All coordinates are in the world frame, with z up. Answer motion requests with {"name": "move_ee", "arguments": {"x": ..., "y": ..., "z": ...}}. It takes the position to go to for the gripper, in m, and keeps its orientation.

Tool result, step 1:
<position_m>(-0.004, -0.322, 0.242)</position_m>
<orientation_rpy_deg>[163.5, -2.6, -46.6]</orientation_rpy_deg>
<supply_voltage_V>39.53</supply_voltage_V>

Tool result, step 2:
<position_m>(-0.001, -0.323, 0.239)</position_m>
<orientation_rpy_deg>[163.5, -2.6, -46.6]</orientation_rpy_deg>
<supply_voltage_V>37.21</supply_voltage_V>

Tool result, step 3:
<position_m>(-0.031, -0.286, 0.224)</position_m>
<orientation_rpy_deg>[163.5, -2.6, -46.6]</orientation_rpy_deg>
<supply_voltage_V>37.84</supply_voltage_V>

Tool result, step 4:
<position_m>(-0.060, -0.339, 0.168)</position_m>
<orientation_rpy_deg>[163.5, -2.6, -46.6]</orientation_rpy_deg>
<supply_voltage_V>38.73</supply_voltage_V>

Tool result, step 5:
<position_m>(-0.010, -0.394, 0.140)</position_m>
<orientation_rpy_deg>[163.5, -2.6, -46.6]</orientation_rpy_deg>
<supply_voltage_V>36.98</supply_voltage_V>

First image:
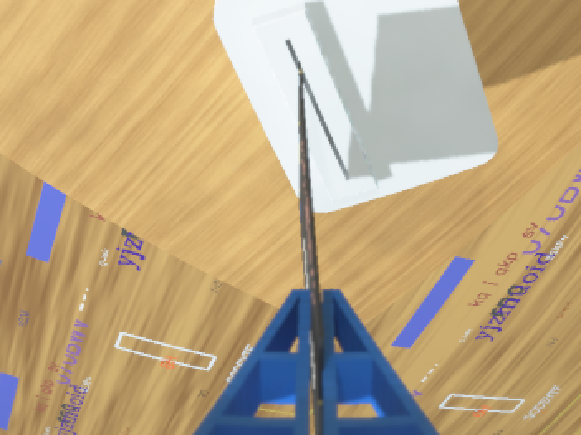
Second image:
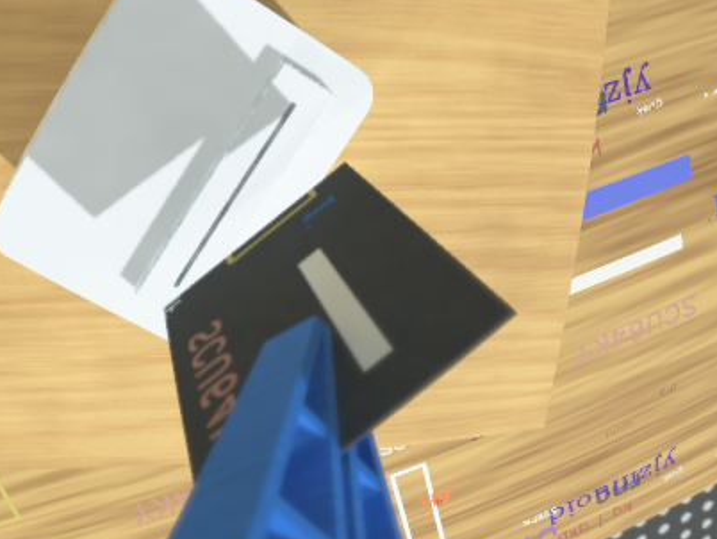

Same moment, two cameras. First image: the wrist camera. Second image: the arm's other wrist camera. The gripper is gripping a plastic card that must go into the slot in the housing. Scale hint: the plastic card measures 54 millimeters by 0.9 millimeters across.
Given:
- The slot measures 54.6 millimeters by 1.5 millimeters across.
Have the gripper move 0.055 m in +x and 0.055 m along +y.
{"name": "move_ee", "arguments": {"x": 0.045, "y": -0.339, "z": 0.140}}
